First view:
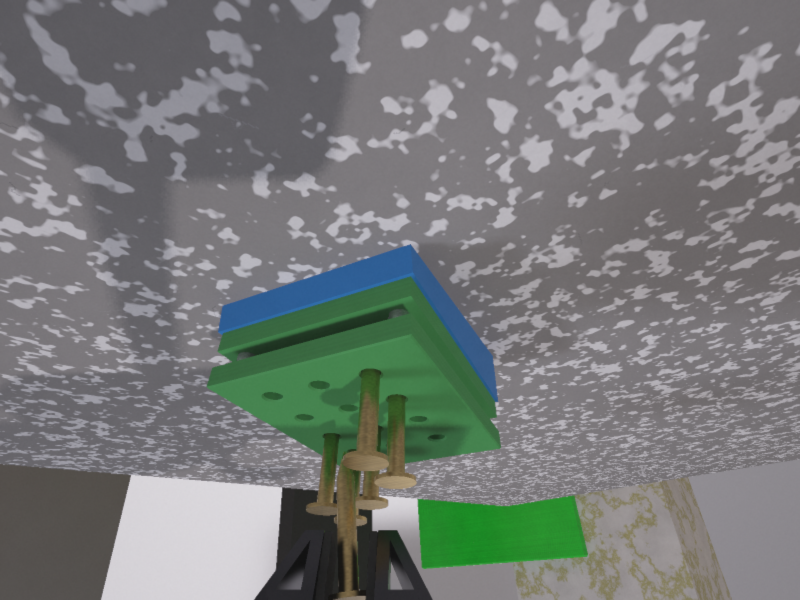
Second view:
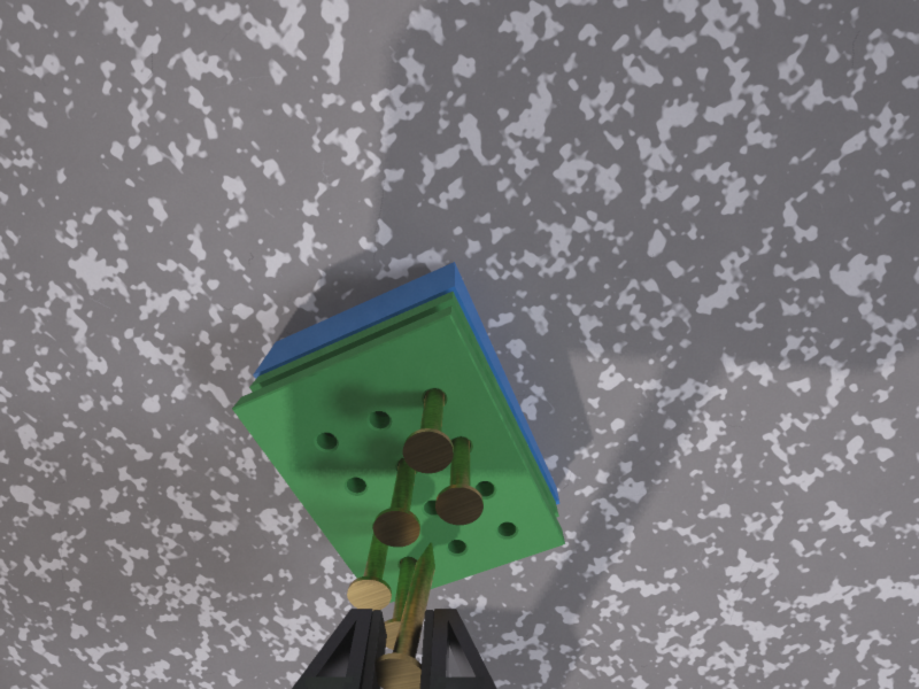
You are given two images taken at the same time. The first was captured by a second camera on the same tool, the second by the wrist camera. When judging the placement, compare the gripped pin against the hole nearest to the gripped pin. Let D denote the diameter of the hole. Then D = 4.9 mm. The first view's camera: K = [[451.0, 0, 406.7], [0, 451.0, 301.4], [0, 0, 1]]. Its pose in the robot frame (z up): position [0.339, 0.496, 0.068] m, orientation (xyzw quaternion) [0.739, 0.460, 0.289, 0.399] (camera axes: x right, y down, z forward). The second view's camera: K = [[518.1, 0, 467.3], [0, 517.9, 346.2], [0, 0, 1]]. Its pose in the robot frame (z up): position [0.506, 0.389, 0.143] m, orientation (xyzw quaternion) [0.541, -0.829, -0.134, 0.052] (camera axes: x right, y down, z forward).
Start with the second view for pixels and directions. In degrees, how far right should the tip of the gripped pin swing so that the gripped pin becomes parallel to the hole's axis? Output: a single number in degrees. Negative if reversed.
-6.6
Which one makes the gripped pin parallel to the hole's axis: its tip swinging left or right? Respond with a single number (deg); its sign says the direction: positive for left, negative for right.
+6.6
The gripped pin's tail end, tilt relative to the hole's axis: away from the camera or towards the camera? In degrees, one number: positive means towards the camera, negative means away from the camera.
-0.7
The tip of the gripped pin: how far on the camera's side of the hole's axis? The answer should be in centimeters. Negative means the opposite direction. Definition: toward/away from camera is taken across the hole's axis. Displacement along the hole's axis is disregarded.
0.0
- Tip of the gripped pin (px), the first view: (344, 451)
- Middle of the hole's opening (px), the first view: (349, 409)
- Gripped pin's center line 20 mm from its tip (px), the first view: (347, 538)
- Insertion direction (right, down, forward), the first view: [0.00, -0.78, 0.62]
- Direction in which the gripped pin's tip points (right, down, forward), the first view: [-0.11, -0.78, 0.62]
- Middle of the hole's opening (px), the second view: (433, 509)
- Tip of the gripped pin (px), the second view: (430, 543)
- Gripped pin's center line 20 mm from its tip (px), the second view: (412, 618)
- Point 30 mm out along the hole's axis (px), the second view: (424, 611)
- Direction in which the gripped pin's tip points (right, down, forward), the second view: [0.11, -0.40, 0.91]
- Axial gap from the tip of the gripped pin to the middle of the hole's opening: 1.2 cm
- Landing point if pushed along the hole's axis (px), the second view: (433, 509)
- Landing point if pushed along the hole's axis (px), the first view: (348, 409)
